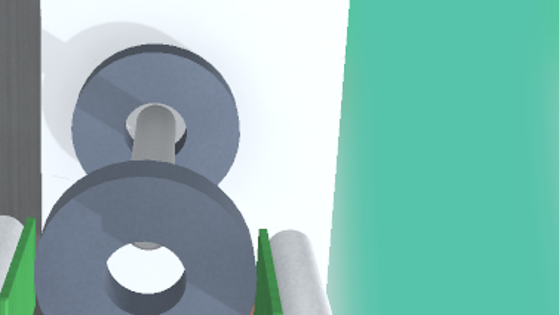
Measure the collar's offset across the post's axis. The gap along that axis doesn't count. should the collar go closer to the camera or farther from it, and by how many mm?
closer to the camera, 5.4 mm
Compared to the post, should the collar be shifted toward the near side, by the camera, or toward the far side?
Toward the near side, 5.4 mm.
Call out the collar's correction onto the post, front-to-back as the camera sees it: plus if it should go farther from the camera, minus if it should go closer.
-5.4 mm
